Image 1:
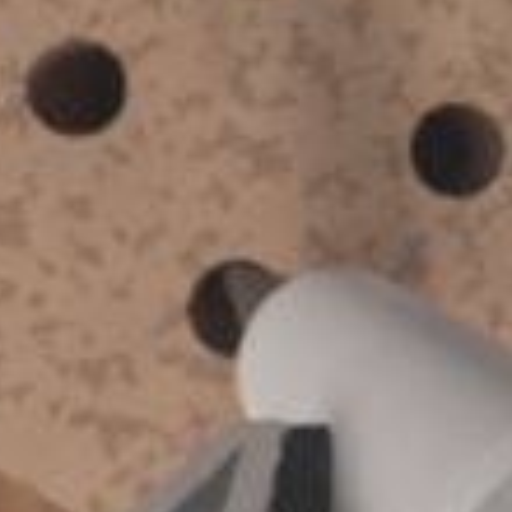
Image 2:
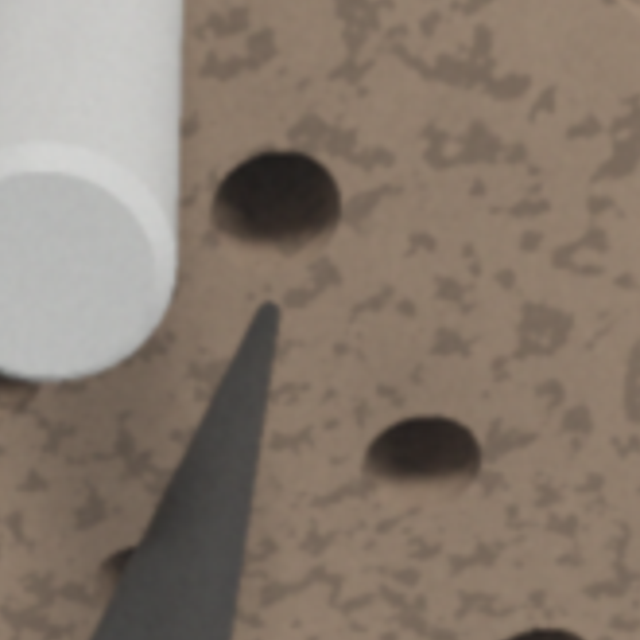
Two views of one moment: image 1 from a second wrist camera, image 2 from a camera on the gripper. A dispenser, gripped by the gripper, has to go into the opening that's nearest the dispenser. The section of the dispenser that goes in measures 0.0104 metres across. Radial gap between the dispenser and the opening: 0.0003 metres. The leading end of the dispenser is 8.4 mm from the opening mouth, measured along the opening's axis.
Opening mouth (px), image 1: (237, 308)
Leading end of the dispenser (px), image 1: (234, 275)
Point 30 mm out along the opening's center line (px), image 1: (219, 341)
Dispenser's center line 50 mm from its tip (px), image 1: (322, 353)
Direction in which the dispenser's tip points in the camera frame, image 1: [-0.31, -0.01, 0.95]
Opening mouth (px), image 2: (275, 212)
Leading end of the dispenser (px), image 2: (268, 312)
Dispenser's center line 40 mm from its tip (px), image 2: (175, 605)
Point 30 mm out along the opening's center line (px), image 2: (286, 423)
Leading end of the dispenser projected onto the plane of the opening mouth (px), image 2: (266, 259)
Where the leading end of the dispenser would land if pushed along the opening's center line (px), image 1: (238, 269)
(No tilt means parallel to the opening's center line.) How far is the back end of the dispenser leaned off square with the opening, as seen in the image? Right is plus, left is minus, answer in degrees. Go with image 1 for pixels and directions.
10.7°
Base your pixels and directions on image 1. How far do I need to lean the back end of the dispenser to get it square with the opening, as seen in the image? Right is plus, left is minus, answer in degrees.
-10.7°
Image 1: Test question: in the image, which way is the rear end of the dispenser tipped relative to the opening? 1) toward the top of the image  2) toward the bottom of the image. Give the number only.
2
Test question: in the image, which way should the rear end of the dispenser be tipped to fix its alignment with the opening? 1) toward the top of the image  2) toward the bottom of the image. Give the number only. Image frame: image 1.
1
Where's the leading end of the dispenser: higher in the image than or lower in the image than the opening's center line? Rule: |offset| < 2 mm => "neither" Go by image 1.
Higher
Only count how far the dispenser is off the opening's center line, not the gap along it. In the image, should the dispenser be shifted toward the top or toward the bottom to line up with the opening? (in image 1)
Toward the bottom
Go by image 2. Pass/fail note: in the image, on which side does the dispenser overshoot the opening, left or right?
Left
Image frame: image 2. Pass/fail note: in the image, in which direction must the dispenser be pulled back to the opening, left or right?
Right
